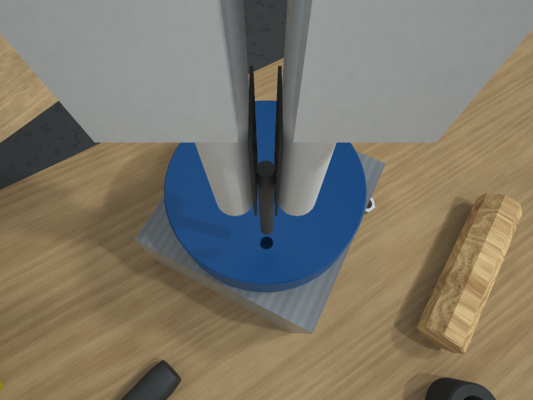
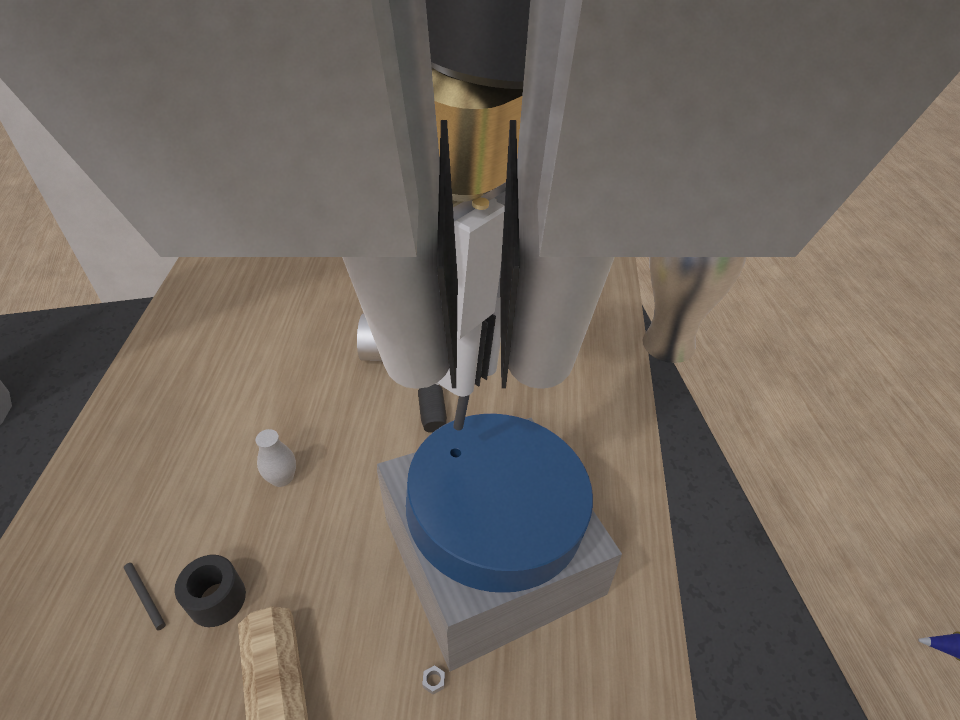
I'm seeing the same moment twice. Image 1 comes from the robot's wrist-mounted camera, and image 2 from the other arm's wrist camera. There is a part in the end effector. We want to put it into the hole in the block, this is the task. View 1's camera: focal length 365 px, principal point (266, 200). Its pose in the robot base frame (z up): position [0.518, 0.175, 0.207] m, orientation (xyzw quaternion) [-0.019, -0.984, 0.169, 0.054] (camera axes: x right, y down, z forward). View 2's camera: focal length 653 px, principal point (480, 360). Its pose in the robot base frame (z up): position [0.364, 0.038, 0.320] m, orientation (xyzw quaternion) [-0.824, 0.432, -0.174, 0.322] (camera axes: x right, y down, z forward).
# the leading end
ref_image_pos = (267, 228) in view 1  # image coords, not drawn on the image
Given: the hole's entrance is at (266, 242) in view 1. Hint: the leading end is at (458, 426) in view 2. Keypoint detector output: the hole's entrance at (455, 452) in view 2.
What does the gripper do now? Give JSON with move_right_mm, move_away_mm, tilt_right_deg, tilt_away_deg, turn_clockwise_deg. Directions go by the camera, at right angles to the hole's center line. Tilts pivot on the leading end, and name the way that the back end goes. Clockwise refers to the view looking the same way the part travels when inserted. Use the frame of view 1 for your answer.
{"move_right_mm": -0.3, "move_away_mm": 0.5, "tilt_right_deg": 0, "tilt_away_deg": -2, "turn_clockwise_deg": 0}

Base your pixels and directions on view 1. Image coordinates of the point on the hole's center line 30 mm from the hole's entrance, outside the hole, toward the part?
(265, 215)

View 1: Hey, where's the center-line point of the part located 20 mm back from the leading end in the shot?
(266, 204)

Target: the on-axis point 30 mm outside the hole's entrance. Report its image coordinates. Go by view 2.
(461, 409)

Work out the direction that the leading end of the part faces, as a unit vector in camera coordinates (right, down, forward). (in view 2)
[-0.14, 0.70, 0.70]

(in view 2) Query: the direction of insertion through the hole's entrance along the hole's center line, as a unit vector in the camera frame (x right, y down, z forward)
[-0.11, 0.71, 0.69]

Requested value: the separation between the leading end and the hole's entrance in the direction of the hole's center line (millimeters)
19

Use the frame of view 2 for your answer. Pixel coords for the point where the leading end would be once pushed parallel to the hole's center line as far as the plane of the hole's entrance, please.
(454, 452)

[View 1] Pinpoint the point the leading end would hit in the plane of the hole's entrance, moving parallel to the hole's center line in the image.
(267, 243)
